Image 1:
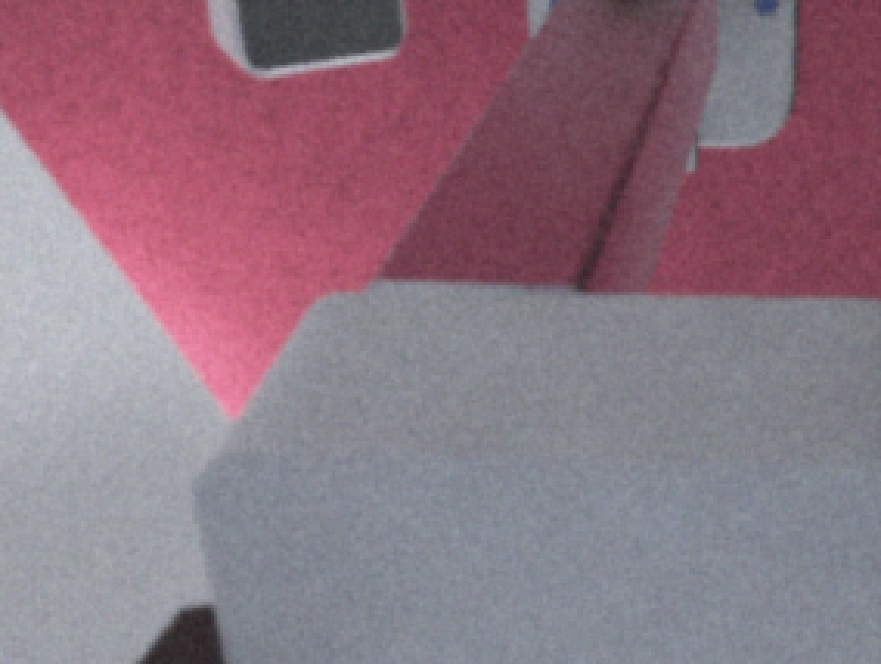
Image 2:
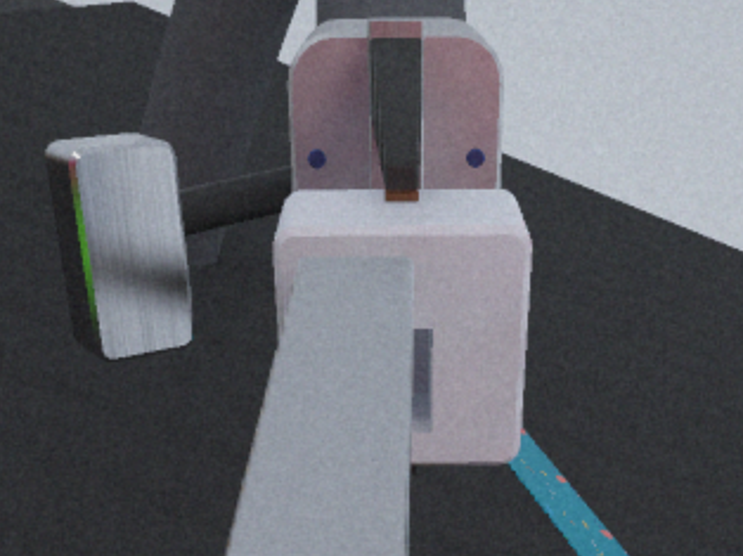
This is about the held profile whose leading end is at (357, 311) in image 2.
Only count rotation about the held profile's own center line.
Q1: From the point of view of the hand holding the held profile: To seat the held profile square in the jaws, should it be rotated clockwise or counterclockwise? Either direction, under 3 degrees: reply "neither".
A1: neither
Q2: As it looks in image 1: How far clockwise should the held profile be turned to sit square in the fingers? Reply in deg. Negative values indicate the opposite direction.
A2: 0
